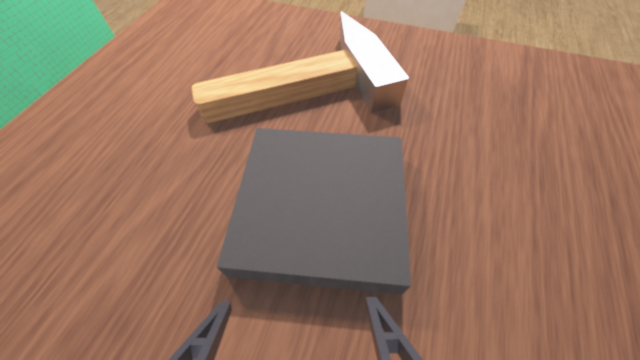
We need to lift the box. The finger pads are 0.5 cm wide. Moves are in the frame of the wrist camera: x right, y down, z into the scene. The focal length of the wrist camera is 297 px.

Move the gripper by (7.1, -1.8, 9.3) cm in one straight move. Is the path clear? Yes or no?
No

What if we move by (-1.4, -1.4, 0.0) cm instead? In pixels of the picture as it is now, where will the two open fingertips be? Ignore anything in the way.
(198, 273) and (333, 269)

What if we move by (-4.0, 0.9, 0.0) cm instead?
(137, 326) and (271, 322)

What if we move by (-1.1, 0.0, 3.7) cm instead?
(231, 277) and (335, 274)

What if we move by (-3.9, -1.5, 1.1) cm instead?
(153, 263) and (276, 260)

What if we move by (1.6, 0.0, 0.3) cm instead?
(271, 302) and (402, 299)
